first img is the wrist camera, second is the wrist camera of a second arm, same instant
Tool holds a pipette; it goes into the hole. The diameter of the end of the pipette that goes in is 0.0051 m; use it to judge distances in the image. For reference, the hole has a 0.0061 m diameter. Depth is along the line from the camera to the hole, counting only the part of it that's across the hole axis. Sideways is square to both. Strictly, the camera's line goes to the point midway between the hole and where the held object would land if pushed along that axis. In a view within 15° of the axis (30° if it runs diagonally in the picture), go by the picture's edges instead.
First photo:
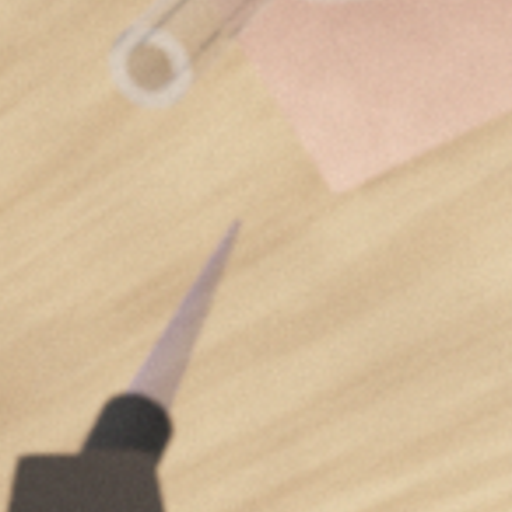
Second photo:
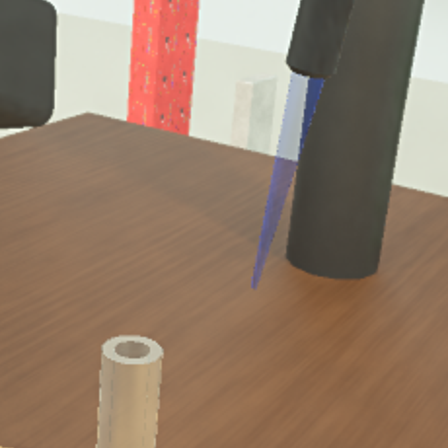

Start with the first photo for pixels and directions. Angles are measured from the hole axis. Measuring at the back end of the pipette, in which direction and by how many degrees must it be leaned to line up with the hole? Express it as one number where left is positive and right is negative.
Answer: +7°
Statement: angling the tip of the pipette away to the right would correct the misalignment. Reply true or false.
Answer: true
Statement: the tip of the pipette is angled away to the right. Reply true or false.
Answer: false
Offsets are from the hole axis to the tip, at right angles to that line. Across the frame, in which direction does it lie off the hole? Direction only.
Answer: right
